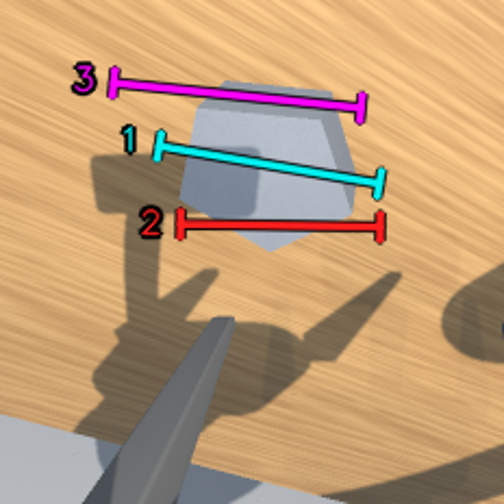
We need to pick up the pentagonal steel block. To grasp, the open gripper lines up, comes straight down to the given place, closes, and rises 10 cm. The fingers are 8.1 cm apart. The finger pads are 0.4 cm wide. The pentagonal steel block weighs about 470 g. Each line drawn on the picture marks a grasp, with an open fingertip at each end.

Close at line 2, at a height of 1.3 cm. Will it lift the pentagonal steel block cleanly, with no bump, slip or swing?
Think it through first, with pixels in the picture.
Open fingertips: (180, 224) and (380, 227)
Way in: clear.
The fingers overlap it by 1.2 cm from their tips.
They meet a corner or a slope.
That's too steep for friction to hold.
Answer: No
